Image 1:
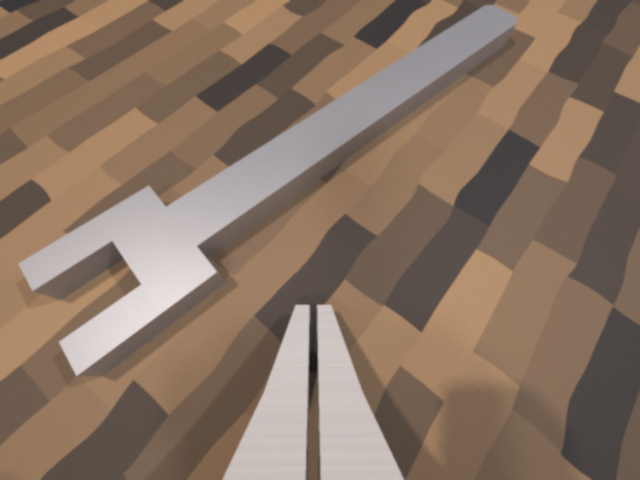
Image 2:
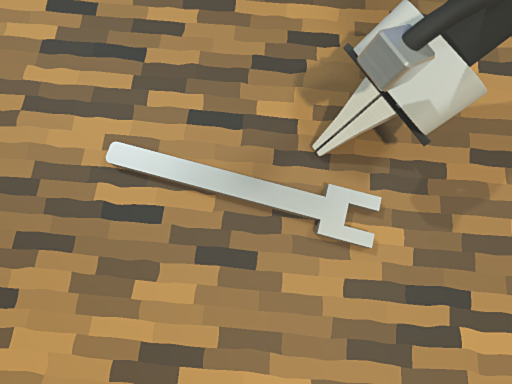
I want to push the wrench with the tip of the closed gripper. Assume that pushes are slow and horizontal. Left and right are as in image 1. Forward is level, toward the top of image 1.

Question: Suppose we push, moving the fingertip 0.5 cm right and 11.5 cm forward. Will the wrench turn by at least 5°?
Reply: No
